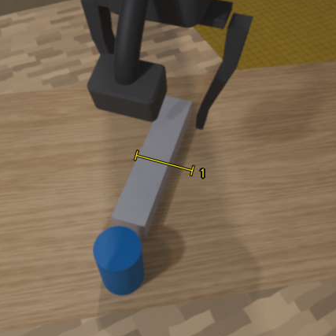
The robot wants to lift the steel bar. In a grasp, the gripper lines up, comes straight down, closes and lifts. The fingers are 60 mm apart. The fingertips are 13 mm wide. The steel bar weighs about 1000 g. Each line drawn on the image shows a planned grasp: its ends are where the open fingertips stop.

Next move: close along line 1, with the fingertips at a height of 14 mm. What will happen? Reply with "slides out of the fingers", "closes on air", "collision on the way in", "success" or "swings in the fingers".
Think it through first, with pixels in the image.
Open fingertips: (136, 155) and (192, 170)
Way in: clear.
The fingers overlap it by 11 mm from their tips.
Width at the pads: 31 mm
Once gripped, the pads press on it head-on.
Weight: about 1000 g
Center of mass: (156, 159), 2 mm horizontally from the middle of where it's gripped
The pads can hold that.
Answer: success
